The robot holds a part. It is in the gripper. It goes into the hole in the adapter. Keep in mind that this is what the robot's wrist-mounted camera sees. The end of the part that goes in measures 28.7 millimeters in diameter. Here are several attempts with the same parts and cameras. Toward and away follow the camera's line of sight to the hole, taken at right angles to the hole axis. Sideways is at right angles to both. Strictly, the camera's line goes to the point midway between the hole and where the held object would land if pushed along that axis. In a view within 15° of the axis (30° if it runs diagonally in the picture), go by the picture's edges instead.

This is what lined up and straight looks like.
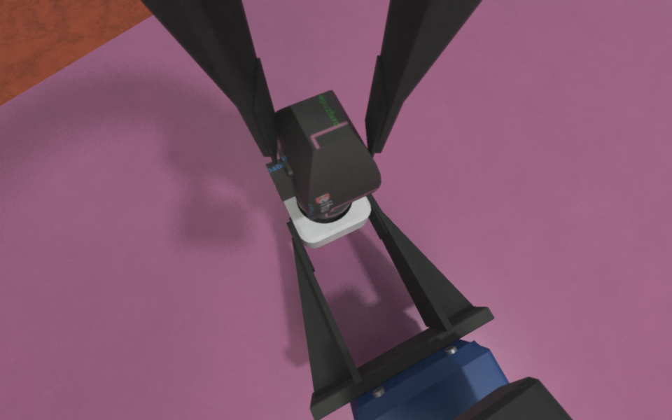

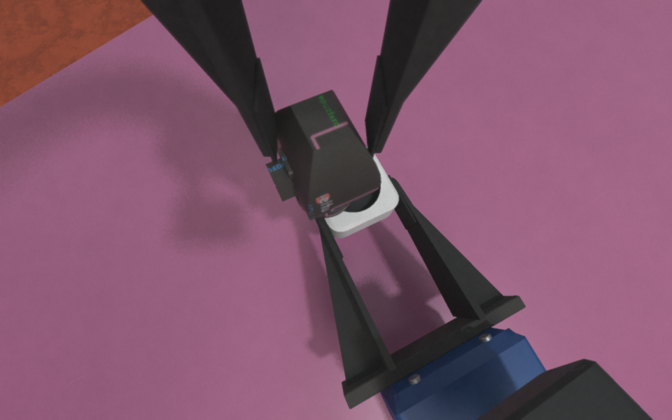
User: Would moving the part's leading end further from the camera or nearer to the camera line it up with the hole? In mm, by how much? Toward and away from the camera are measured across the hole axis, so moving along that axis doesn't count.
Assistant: Further, 5.6 mm
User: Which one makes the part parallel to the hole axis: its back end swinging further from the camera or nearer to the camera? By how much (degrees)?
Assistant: 0 degrees

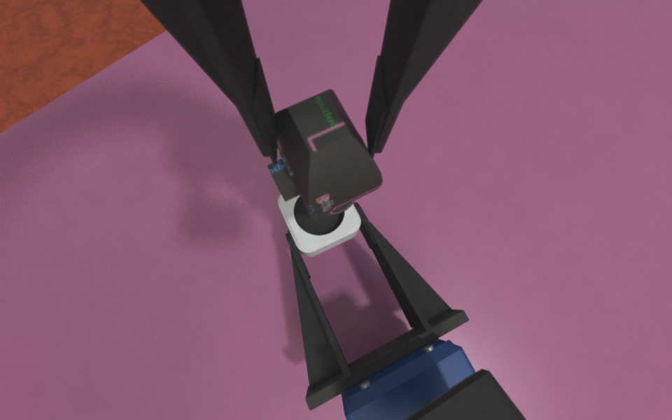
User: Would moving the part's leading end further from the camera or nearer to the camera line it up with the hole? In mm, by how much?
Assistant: Nearer, 3.0 mm
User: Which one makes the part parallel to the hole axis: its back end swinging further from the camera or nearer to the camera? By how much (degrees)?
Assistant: Further, 2 degrees

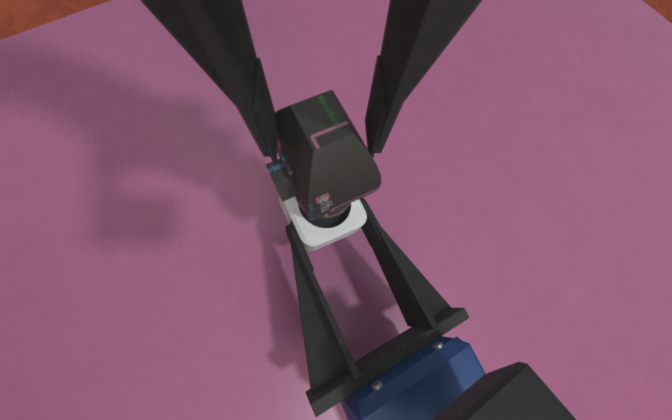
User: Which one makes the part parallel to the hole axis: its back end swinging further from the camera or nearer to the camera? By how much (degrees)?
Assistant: Further, 5 degrees

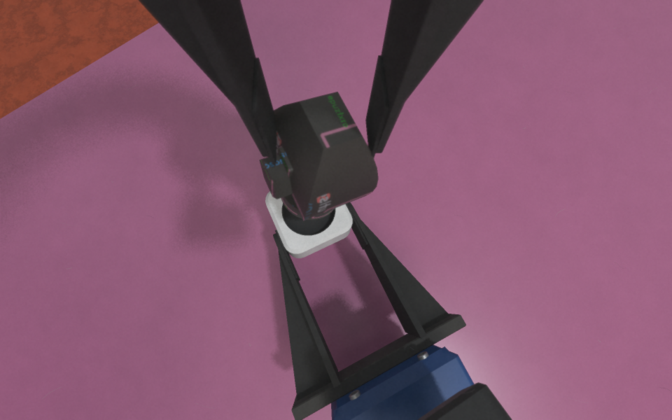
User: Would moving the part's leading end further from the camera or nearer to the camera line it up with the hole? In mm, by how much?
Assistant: Nearer, 2.3 mm

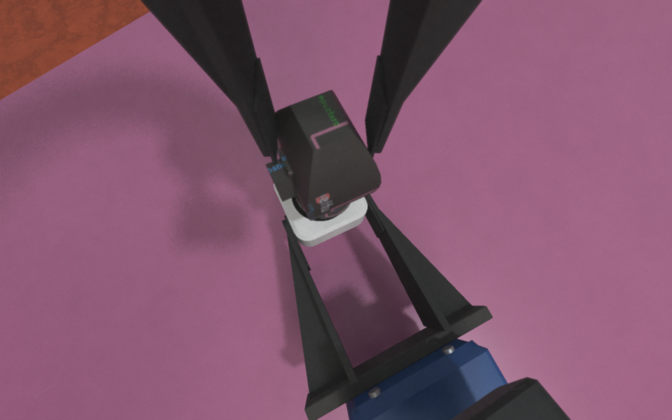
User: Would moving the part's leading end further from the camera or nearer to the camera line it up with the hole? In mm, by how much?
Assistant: Further, 0.5 mm
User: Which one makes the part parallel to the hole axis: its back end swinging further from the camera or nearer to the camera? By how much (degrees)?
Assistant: 0 degrees

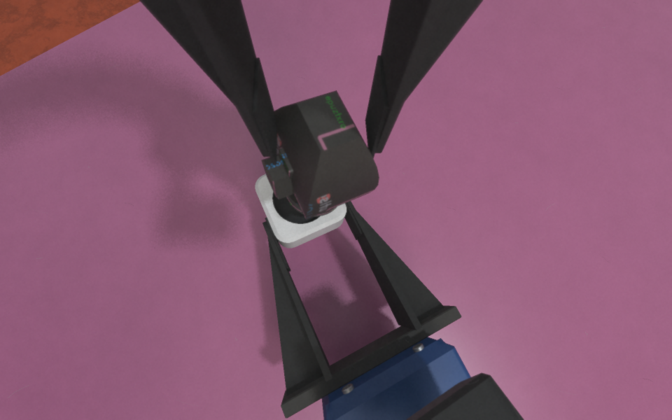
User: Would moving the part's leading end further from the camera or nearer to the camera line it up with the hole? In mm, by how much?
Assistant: Nearer, 0.1 mm
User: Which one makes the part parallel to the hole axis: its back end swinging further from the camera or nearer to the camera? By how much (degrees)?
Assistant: Further, 1 degree

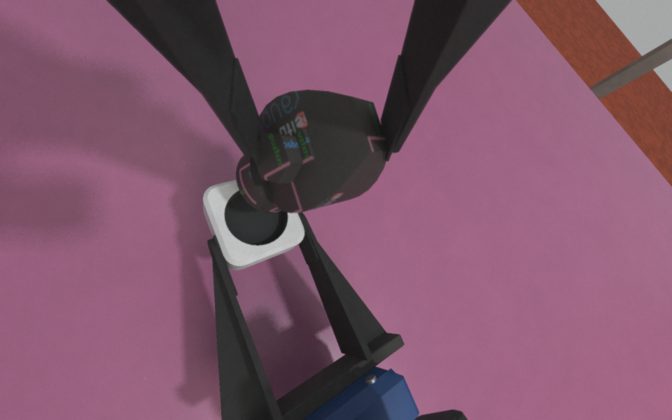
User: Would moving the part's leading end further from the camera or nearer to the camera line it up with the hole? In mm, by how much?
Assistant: Nearer, 9.7 mm
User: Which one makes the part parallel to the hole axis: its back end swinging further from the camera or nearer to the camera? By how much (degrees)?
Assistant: Nearer, 10 degrees
